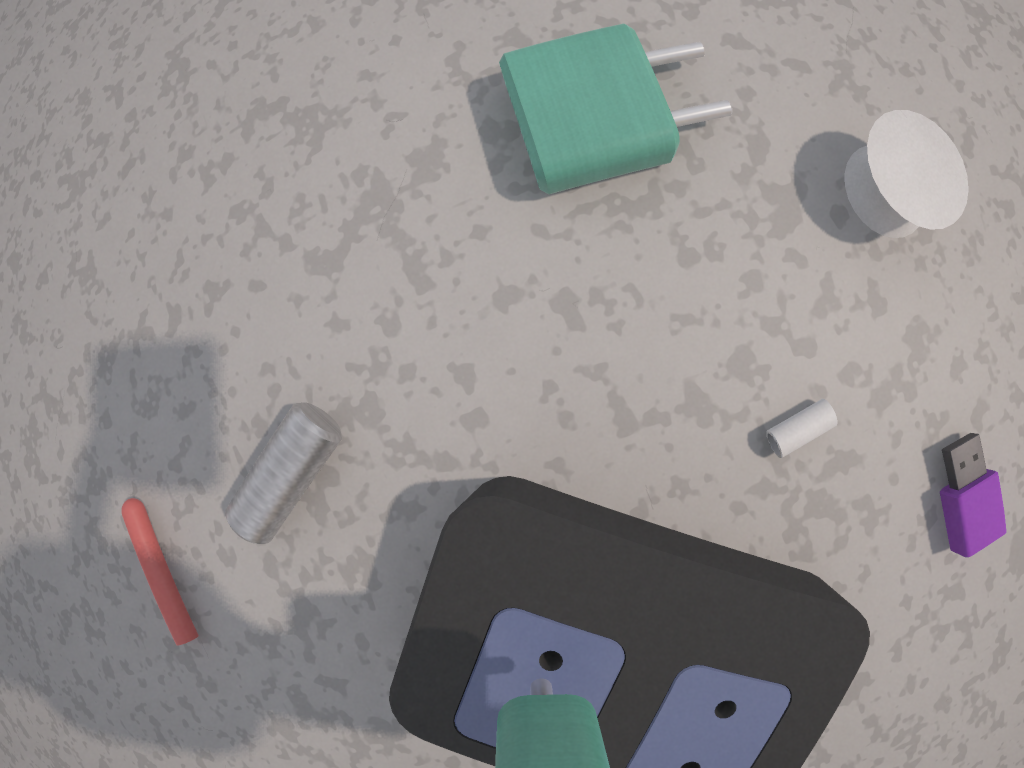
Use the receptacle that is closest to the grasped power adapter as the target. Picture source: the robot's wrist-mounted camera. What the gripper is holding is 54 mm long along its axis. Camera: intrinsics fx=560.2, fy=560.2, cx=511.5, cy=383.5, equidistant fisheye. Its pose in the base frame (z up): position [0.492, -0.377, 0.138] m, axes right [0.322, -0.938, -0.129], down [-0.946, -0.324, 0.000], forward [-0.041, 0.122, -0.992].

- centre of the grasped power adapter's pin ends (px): (540, 723)
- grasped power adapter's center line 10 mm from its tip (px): (542, 751)
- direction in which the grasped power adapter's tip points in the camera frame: [0.00, 0.00, 1.00]
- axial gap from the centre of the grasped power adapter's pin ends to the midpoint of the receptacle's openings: 10.8 mm
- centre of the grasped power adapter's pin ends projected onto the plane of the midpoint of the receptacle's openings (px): (544, 697)
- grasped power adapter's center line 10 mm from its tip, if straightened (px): (535, 750)

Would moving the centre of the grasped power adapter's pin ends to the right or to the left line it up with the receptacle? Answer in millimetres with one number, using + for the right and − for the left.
-1.9

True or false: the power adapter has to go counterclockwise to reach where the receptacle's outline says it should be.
False.

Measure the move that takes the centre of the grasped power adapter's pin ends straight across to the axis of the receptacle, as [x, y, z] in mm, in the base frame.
[0.1, 2.0, 0.0]

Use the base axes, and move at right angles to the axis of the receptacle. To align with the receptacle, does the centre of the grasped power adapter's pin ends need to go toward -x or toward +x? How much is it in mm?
+x, 0.1 mm

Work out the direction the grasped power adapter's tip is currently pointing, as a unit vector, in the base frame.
[-0.04, 0.12, -0.99]
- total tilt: 7.4 degrees
